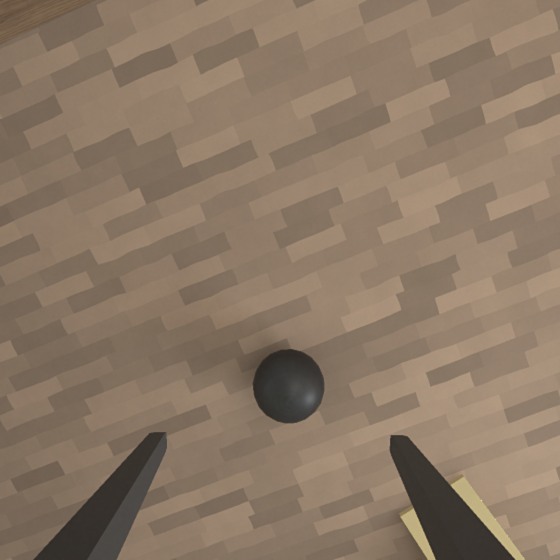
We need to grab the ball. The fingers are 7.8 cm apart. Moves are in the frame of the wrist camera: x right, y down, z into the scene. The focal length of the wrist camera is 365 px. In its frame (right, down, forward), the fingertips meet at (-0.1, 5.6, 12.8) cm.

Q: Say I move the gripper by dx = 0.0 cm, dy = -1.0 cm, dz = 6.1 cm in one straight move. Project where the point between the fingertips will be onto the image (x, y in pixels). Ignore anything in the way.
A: (279, 370)

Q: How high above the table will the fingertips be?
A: 5.8 cm

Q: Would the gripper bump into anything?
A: No.

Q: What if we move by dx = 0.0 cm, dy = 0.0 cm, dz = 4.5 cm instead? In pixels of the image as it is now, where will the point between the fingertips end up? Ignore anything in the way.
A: (278, 398)

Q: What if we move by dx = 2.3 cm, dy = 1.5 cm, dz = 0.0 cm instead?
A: (344, 484)
